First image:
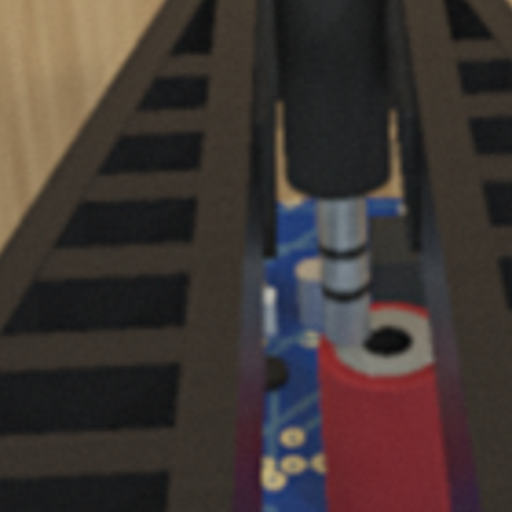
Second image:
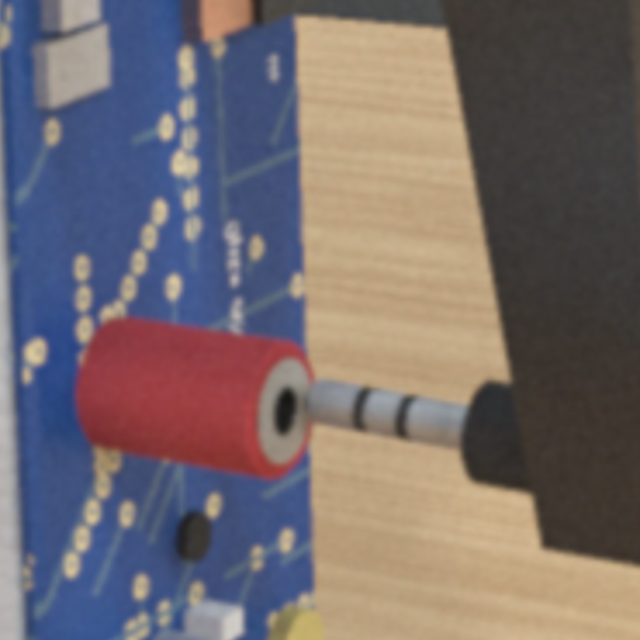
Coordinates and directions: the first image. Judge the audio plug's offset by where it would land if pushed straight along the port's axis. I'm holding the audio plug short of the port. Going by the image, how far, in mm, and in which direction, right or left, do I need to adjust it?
2.9 mm, right
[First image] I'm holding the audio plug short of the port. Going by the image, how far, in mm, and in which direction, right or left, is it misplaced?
2.9 mm, left
